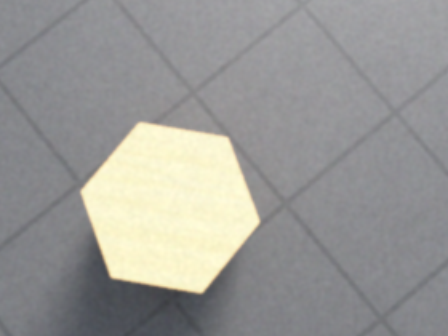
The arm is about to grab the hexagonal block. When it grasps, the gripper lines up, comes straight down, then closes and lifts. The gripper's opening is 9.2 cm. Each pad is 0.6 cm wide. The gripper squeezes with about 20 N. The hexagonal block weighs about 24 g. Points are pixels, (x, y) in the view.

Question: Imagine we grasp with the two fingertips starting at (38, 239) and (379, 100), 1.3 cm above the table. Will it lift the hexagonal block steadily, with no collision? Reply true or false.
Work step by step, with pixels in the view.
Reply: Way in: clear.
The fingers overlap it by 2.9 cm from their tips.
Width at the pads: 3.3 cm
Once gripped, the pads press on it head-on.
Weight: about 24 g
Center of mass: (172, 212), 0.7 cm horizontally from the middle of where it's gripped
The pads can hold that.
Answer: true
